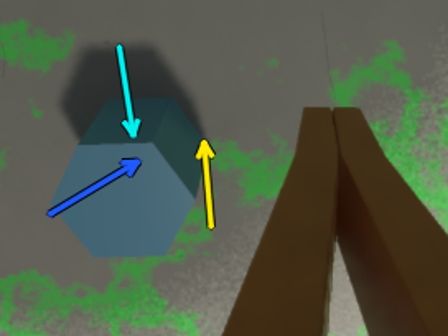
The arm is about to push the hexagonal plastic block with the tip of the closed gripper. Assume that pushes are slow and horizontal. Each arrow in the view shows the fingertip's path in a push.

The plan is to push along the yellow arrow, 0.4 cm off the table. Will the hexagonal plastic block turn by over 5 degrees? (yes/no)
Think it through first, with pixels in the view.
The push goes from (211, 226) to (204, 142).
In the view, it goes mostly up.
The center of mass is at (135, 173). Projected to the push's height, it's at (143, 153).
The push's line passes right of the center of mass.
Pushing up, right of the center of mass, turns it counterclockwise.
Answer: yes
